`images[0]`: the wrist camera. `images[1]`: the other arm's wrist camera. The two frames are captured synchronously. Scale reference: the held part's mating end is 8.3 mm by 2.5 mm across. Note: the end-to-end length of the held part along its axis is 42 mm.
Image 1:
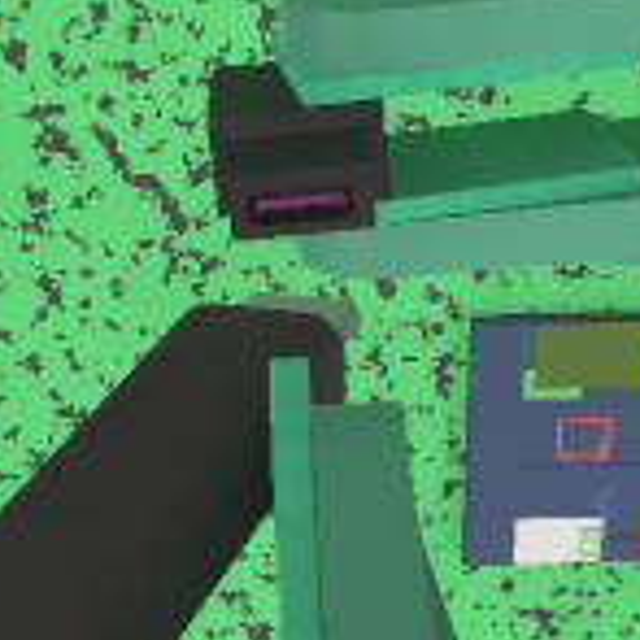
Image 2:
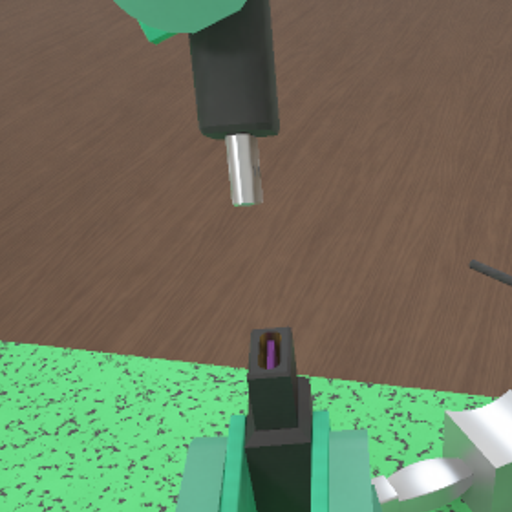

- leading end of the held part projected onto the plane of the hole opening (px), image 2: (269, 349)
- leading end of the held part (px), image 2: (248, 205)
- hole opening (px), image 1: (301, 205)
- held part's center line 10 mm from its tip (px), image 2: (238, 103)
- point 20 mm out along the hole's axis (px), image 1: (304, 322)
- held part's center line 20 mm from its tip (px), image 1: (182, 458)

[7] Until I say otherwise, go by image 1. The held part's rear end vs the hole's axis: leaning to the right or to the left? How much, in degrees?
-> 21.0° left

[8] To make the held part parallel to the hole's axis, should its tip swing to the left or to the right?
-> left
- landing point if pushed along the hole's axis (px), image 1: (300, 205)
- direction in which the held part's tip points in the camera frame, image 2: [0.06, 0.95, 0.31]
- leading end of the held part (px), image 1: (304, 310)
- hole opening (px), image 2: (269, 349)

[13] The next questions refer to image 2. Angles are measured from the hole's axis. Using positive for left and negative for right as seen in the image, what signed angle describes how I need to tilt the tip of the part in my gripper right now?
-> -3.1°

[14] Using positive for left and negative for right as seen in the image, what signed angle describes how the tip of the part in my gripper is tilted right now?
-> 3.1°

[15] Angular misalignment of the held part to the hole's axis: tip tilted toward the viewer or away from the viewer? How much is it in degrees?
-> 20.8° toward

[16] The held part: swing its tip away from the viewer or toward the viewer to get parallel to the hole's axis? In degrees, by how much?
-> 20.8° away
